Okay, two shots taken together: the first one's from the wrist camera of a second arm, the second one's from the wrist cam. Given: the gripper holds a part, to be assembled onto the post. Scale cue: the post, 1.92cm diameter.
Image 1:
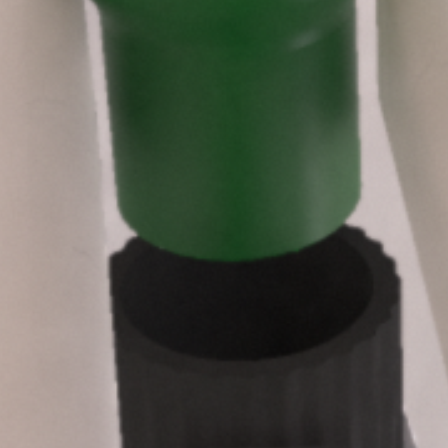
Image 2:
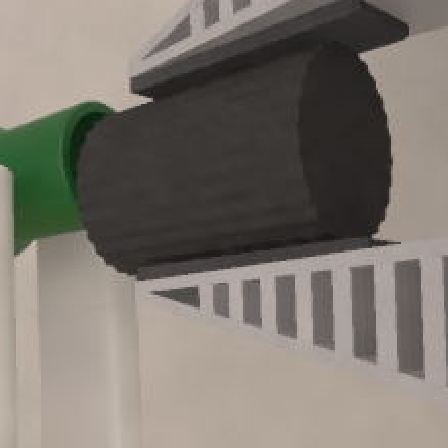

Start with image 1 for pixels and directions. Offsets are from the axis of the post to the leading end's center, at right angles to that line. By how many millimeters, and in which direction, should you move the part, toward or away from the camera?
6.0 mm away from the camera

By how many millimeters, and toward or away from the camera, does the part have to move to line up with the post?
6.0 mm away from the camera.

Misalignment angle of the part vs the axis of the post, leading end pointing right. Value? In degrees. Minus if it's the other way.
0
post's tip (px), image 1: [239, 195]
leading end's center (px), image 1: [246, 286]
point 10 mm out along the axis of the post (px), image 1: [245, 300]
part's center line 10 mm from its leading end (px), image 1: [252, 390]
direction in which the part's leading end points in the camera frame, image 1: [-0.05, -0.85, -0.52]
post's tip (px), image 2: [102, 162]
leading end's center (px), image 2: [128, 195]
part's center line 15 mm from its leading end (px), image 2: [230, 172]
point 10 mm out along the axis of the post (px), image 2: [163, 145]
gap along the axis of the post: 4.5 mm
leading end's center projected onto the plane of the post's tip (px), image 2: [102, 201]
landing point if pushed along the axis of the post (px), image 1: [243, 236]

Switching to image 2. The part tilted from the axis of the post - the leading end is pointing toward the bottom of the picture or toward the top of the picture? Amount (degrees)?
0°
